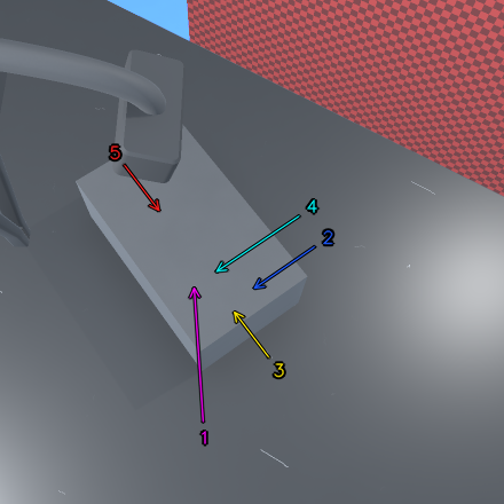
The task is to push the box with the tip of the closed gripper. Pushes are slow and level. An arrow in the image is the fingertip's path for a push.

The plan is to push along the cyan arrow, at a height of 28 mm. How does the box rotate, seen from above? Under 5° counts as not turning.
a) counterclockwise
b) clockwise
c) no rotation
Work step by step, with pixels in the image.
The push goes from (299, 216) to (216, 271).
In the image, it goes mostly left.
The center of mass is at (190, 243).
The push's line passes below the center of mass.
Pushing left, below the center of mass, turns it clockwise.
Answer: b
